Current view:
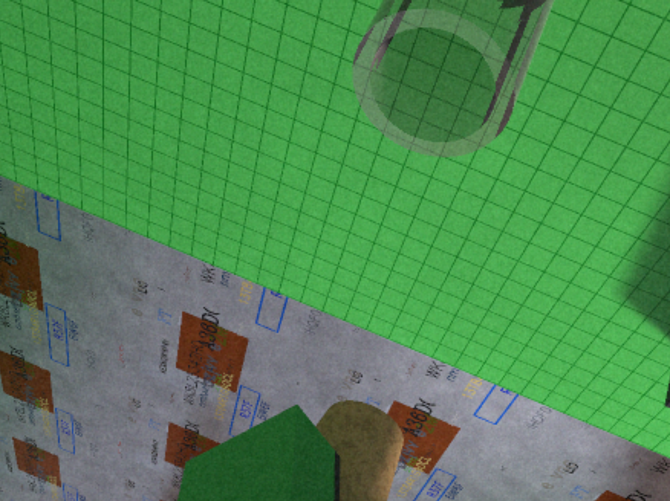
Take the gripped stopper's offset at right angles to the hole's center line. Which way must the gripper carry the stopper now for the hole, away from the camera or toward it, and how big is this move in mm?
Toward the camera, 38 mm.

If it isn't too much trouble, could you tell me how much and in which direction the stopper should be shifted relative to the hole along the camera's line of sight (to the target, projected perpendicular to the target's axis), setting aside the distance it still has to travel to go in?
38 mm toward the camera

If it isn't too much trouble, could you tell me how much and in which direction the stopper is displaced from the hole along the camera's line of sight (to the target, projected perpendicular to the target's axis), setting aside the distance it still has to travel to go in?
38 mm away from the camera

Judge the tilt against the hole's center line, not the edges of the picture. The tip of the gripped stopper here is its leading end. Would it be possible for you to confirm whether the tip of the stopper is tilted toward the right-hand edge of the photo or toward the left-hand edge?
It is tilted toward the right-hand edge.

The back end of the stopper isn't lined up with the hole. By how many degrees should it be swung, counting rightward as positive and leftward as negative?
+4°

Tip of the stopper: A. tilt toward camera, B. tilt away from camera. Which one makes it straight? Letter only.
A

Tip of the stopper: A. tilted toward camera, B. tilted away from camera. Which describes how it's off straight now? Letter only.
B

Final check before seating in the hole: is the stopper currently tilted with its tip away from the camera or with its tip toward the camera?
It is tilted with its tip 4° away from the camera.
